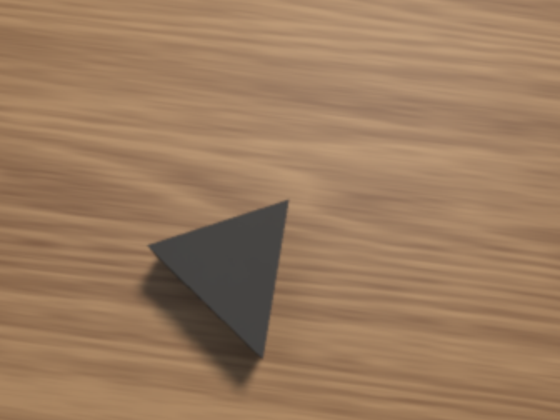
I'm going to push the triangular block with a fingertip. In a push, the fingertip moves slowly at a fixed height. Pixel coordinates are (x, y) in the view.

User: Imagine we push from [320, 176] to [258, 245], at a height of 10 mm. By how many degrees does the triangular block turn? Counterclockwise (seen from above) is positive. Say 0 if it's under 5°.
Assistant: 0
